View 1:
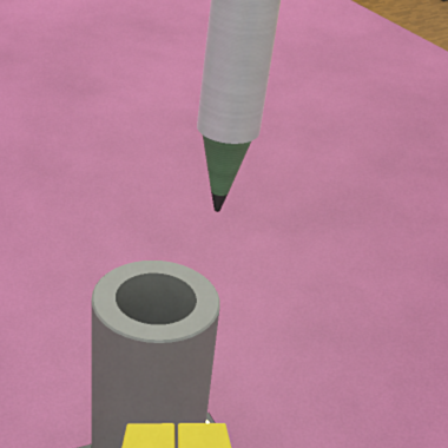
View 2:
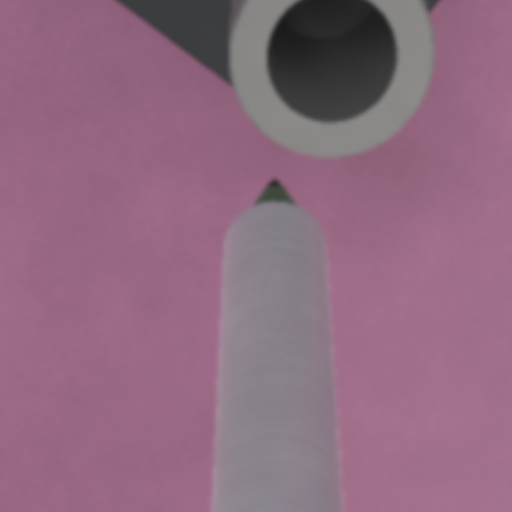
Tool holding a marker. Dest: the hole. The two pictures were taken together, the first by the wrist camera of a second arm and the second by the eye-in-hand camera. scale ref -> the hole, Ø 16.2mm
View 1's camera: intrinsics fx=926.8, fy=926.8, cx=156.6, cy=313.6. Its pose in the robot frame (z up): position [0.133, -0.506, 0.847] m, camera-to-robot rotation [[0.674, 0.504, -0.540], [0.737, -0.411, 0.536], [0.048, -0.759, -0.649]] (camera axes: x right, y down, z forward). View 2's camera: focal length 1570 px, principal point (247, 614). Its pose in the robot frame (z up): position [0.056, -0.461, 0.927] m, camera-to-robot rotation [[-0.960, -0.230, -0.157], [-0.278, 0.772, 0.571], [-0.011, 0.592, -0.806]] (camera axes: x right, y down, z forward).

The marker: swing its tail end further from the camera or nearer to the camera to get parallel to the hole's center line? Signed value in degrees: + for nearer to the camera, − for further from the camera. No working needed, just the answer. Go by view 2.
3
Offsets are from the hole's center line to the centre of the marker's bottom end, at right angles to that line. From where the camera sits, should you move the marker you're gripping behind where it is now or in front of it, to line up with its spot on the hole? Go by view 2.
In front
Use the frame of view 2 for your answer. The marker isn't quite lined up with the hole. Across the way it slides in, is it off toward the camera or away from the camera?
away
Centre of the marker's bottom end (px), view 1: (217, 210)
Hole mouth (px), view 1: (156, 298)
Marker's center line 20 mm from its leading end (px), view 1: (230, 112)
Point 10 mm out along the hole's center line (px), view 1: (158, 257)
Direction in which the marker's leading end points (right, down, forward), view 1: [-0.08, 0.79, 0.61]
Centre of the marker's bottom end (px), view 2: (274, 183)
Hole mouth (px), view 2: (331, 57)
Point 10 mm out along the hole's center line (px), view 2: (334, 83)
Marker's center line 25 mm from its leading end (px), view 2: (275, 285)
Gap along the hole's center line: 19 mm
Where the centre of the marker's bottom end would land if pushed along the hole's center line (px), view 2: (274, 128)
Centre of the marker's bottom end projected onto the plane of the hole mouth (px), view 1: (208, 287)
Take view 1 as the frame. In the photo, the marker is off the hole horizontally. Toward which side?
The right side
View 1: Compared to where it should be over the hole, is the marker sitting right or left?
right
